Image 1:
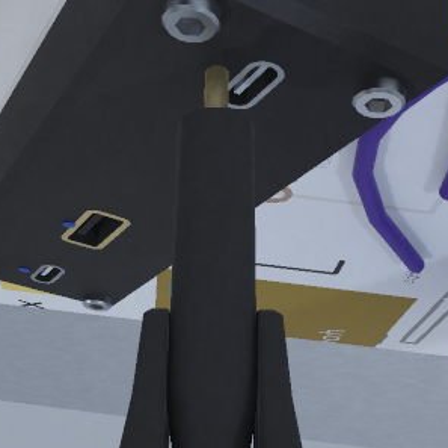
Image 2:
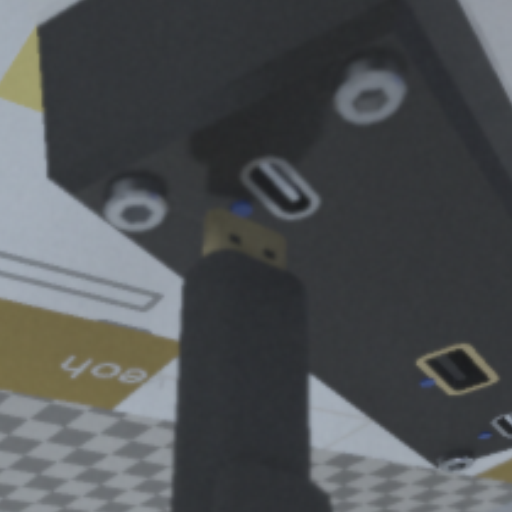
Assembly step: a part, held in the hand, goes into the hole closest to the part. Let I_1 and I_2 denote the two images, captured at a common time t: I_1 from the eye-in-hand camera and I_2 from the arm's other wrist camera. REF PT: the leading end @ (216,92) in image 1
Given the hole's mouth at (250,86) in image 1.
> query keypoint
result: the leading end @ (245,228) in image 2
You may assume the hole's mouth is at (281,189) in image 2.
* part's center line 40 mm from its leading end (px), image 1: (211,432)
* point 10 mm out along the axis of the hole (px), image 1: (242,166)
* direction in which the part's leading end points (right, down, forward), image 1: [0.01, -0.88, 0.47]
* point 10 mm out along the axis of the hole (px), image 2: (295,283)
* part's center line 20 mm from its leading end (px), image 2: (243,404)
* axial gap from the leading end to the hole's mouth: 0.0024 m
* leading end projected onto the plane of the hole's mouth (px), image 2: (242,206)
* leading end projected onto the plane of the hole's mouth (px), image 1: (218,72)
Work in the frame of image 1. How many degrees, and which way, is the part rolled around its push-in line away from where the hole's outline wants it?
28.2° counterclockwise.
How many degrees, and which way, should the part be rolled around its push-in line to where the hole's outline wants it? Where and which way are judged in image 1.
28.2° clockwise.
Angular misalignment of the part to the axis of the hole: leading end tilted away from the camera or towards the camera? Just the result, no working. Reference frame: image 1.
away
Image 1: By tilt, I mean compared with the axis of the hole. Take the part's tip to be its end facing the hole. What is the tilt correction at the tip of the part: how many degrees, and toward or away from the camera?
11.6° toward the camera
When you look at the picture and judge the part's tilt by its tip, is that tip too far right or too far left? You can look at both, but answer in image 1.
The tip is too far left.
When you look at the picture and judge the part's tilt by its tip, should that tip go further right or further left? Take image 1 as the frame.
The tip should go further right.
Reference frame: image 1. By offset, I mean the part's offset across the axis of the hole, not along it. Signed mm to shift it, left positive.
-3.6 mm
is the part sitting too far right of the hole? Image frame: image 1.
no
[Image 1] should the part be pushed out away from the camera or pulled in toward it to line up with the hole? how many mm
pushed out away from the camera, 1.8 mm
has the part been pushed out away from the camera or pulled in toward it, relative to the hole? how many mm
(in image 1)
pulled in toward the camera, 1.8 mm
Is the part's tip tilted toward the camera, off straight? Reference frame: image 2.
No.
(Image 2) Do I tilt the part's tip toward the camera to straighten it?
Yes.
